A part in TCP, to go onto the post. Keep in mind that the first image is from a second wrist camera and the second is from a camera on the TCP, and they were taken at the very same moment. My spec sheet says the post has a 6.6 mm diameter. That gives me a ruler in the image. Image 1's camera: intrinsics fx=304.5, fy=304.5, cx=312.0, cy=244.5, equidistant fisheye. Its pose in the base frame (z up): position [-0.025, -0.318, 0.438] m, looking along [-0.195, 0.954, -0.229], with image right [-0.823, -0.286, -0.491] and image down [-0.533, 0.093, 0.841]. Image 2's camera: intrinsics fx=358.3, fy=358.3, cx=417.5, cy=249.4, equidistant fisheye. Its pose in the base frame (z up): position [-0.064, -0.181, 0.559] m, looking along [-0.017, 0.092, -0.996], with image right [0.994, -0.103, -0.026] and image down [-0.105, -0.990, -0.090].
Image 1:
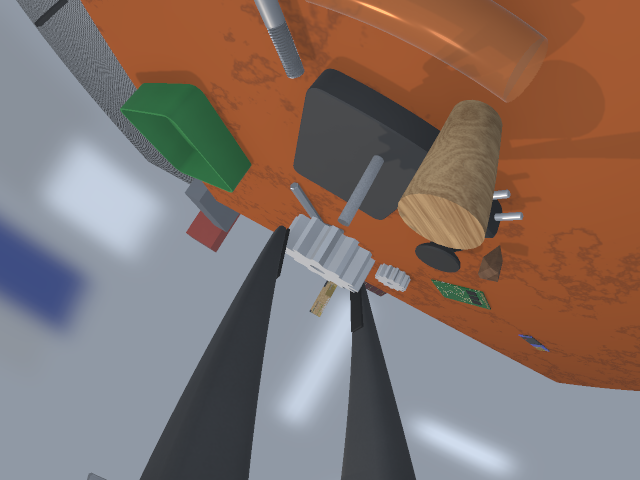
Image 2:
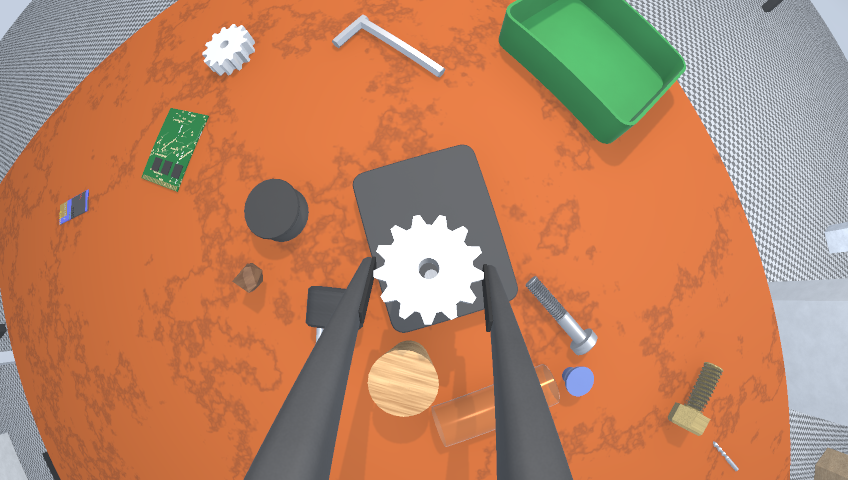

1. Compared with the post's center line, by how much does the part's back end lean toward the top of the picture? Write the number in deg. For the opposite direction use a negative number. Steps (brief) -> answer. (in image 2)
Leading end at (428, 272)
10 mm back along its center line: (428, 270)
If it were straight, that would be at (428, 271)
The difference has a component of 1.4 px toward the top of the picture
At about 2.34 px/mm, that's 1.4 / 2.34 = 0.6 mm
Its back end leans asin(0.6 / 10) = 3° that way, so its leading end points toward the bottom of the picture
Answer: 3
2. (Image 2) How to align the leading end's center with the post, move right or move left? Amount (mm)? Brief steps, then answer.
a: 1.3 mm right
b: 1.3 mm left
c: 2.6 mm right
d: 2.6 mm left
Leading end at (428, 272), post at (431, 276)
Gap along the axis ≈ 9.5 mm
Pushed straight on, it lands at (428, 272)
Its miss has a component of 2.8 px left
Scale that way ≈ 2.08 px/mm
Offset = 2.8 / 2.08 = 1.3 mm
Answer: a
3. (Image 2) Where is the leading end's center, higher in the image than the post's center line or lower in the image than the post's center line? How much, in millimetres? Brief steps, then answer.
Leading end at (428, 272), post at (431, 276)
Gap along the axis ≈ 9.5 mm
Pushed straight on, it lands at (428, 272)
Its miss has a component of 3.6 px toward the top of the picture
Scale that way ≈ 2.08 px/mm
Offset = 3.6 / 2.08 = 1.7 mm
Answer: 1.7 mm higher
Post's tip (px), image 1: (343, 222)
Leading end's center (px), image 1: (335, 240)
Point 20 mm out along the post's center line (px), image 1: (324, 256)
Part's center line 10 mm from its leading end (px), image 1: (324, 257)
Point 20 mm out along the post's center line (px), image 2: (431, 275)
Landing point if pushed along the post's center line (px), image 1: (343, 224)
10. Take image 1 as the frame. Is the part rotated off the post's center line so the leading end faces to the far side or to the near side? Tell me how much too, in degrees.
3° to the near side
